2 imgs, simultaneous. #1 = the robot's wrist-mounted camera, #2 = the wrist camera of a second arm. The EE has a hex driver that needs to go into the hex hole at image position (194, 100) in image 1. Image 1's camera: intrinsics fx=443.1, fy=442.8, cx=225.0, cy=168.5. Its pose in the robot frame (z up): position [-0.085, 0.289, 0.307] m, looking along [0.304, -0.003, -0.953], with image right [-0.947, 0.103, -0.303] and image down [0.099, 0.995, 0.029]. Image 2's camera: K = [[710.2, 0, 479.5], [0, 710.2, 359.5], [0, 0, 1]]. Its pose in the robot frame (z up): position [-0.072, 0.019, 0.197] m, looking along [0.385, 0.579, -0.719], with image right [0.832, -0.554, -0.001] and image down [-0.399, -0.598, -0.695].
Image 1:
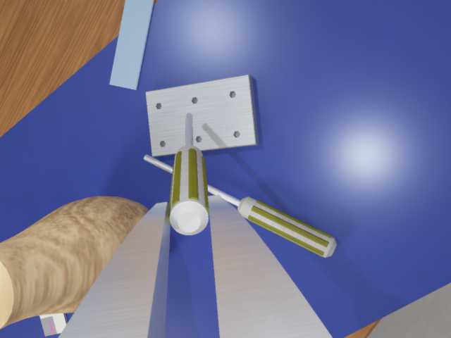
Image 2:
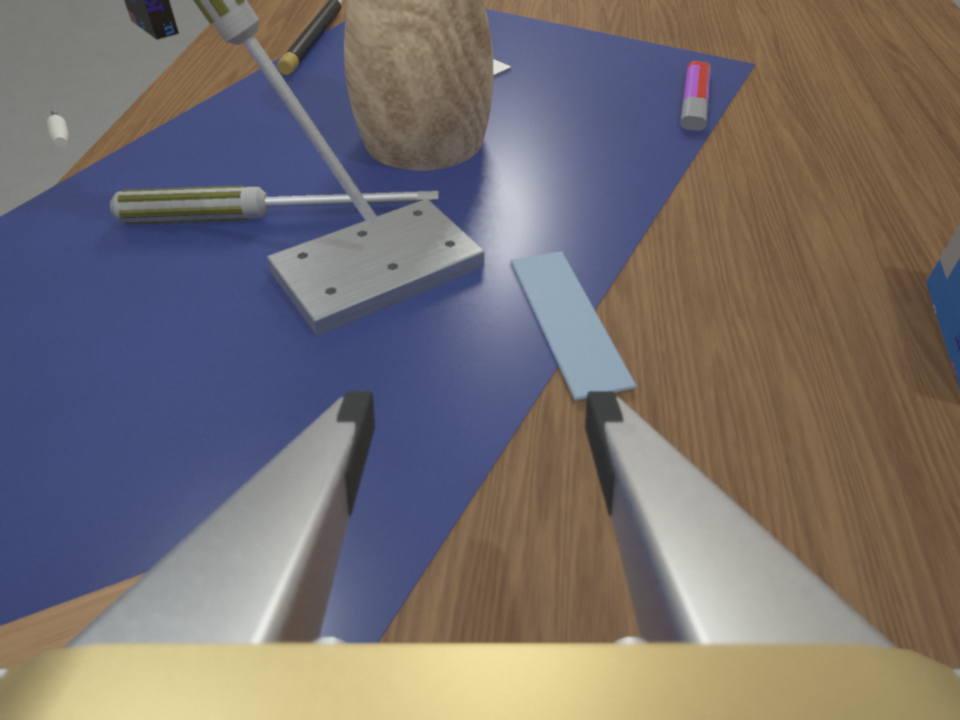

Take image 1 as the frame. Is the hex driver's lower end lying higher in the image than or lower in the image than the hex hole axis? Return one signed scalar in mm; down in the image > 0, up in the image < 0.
+11.3
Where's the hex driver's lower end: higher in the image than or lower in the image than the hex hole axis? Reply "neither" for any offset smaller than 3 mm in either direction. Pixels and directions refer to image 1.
lower
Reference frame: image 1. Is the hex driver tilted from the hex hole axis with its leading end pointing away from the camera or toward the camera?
away
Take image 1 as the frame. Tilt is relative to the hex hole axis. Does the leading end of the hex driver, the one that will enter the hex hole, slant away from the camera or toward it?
away
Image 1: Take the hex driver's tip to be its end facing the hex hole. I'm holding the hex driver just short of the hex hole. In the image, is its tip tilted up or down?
Up
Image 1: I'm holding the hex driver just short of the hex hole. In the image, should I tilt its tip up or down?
Down
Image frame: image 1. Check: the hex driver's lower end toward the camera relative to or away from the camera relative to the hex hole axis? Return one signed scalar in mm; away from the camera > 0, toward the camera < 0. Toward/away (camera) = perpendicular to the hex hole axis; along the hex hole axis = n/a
-5.2
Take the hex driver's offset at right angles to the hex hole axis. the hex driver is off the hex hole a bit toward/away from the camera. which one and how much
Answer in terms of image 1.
toward, 5.2 mm
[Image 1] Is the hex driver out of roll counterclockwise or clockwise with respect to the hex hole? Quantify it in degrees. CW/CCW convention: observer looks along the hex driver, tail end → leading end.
Hard to tell from this view: probably between 21° clockwise and 12° counterclockwise. A closer look or another angle would help.
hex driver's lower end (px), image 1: [189, 115]
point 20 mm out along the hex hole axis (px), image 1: [183, 96]
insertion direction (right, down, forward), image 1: [0.30, -0.03, 0.95]
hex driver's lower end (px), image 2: [373, 222]
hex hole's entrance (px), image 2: [392, 266]
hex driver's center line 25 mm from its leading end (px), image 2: [339, 171]
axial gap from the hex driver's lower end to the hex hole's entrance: 15.3 mm
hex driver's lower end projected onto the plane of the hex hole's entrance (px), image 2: [377, 251]
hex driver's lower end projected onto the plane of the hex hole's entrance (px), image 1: [197, 117]
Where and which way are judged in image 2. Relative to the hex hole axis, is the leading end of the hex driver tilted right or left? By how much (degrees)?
right, 26°
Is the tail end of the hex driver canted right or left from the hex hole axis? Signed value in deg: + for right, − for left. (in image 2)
-26
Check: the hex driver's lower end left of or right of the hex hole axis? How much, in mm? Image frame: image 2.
left, 5.6 mm
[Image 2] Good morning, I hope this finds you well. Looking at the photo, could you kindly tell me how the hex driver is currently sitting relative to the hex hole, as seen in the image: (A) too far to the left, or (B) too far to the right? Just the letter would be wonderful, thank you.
A
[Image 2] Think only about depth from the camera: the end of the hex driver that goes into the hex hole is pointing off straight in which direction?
Toward the camera
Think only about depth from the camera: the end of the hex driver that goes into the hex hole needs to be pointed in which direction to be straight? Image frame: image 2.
Away from the camera
